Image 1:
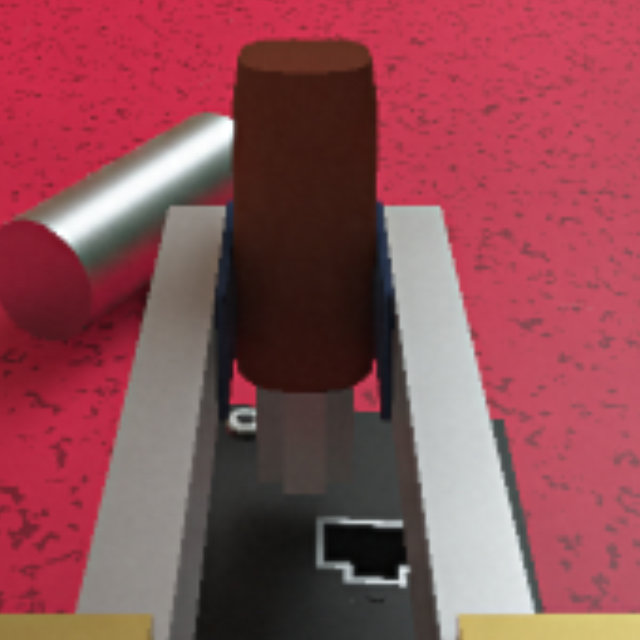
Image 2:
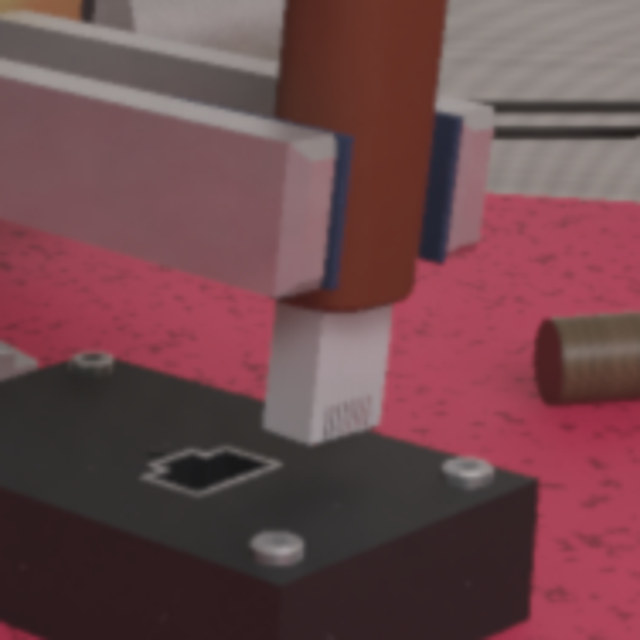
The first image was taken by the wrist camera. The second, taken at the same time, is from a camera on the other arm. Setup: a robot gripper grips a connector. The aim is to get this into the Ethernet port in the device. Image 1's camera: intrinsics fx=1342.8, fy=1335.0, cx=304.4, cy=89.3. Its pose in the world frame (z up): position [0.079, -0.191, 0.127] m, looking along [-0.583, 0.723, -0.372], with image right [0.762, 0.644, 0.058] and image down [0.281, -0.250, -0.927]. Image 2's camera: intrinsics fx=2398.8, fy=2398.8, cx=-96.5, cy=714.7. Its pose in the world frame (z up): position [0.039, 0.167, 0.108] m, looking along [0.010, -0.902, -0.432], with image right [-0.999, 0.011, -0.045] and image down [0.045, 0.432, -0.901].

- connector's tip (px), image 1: (304, 468)
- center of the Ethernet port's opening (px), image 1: (373, 545)
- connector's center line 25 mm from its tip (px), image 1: (304, 290)
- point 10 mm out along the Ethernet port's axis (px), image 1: (380, 477)
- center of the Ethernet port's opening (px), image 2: (212, 471)
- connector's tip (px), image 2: (321, 428)
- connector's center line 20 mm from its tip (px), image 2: (340, 247)
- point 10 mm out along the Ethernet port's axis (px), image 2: (213, 383)
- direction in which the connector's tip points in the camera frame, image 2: [-0.03, 0.90, 0.43]
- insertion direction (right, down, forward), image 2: [0.05, 0.90, 0.43]
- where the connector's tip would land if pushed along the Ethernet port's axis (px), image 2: (319, 468)
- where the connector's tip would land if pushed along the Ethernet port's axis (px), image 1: (302, 498)

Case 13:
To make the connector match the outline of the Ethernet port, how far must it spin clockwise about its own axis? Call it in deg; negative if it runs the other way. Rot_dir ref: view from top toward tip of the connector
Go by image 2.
1

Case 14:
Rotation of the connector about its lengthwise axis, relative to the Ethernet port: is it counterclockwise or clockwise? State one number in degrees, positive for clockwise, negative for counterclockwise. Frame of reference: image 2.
-1

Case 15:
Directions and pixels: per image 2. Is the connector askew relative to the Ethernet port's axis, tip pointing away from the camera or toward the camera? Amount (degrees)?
1° toward

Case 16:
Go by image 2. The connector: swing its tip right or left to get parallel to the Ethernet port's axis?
right

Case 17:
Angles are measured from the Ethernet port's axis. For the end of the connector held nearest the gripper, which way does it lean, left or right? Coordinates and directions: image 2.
right

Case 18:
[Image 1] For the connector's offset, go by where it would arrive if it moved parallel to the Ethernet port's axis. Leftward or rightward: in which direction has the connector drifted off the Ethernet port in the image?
Leftward

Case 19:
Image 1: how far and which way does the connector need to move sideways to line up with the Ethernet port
9 mm right
